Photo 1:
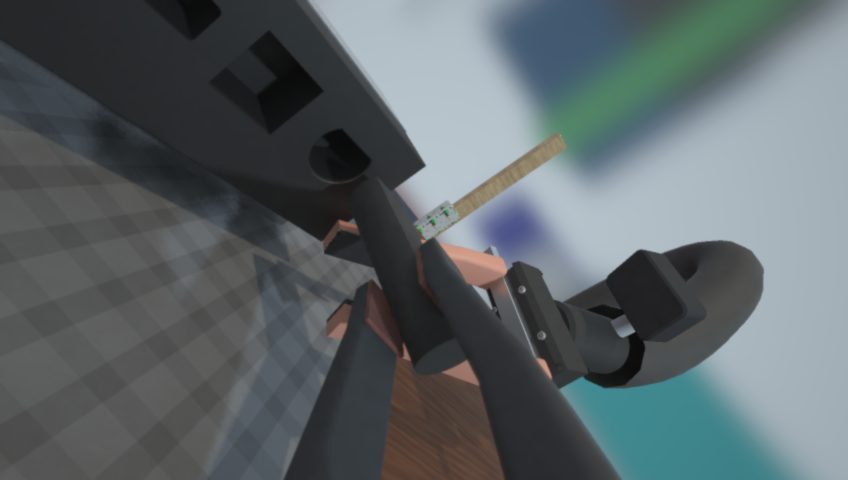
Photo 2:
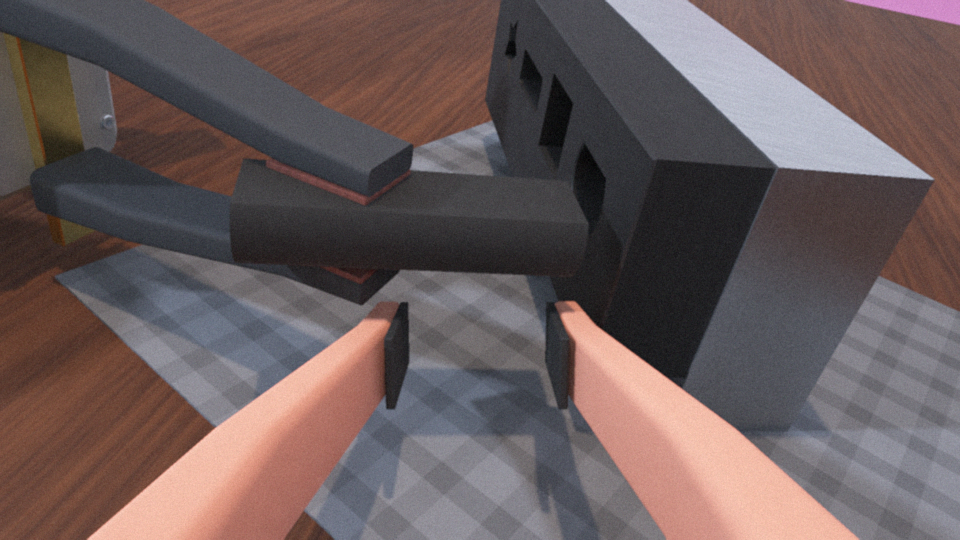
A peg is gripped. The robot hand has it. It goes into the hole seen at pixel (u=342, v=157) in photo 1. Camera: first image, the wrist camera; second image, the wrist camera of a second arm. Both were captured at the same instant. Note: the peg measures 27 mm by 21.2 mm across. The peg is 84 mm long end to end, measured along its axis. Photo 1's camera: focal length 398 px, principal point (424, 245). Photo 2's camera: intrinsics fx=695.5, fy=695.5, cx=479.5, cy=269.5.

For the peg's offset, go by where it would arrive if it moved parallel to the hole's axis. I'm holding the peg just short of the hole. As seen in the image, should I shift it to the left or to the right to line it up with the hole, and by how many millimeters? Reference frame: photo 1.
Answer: To the left, 6.5 mm

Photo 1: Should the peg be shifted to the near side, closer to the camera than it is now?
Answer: Yes

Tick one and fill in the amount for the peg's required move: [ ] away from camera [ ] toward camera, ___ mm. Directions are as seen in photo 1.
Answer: Toward camera, 21.7 mm

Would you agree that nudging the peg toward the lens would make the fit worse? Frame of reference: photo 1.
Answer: No
